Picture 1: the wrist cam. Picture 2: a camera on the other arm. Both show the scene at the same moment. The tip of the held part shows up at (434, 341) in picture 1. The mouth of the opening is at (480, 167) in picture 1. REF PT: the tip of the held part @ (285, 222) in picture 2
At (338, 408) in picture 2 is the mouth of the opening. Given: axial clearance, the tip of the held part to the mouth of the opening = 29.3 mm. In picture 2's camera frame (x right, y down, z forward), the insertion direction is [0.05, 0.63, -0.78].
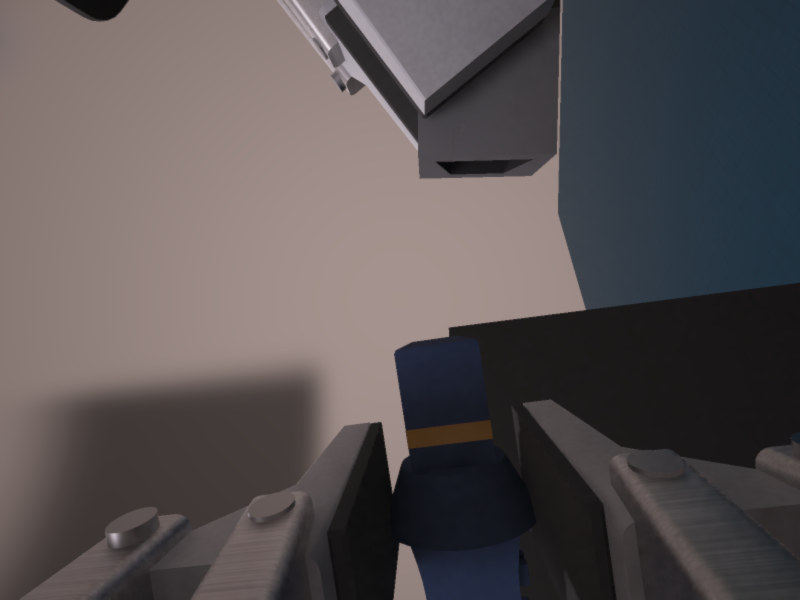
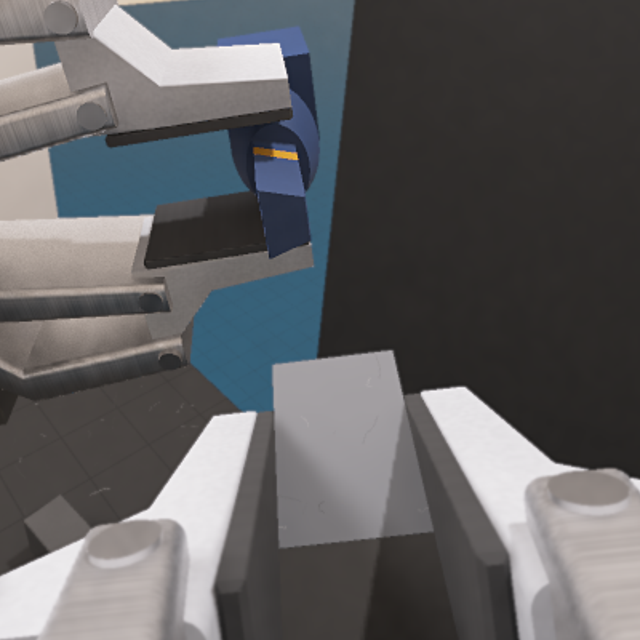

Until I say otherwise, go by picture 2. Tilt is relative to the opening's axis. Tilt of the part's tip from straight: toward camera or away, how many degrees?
Toward, 8°

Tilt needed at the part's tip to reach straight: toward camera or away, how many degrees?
Away, 8°

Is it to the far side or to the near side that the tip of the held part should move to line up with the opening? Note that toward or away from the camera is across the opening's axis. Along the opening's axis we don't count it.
Far side

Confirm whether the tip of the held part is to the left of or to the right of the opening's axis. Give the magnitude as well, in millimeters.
5 mm left

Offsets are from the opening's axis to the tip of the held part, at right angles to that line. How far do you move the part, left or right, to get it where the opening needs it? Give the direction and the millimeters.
5 mm right

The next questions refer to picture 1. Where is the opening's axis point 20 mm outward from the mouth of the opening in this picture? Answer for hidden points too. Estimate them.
(479, 284)

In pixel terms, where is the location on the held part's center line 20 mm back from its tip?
(452, 458)

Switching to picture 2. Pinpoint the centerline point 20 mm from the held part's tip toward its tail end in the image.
(278, 168)

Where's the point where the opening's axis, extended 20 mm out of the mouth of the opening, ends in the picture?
(324, 296)

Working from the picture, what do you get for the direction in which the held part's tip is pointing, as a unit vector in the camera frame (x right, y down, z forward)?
[0.07, 0.51, -0.86]

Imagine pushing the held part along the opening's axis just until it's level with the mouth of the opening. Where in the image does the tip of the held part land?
(297, 375)

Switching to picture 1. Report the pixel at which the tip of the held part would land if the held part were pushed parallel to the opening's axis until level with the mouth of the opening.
(434, 161)
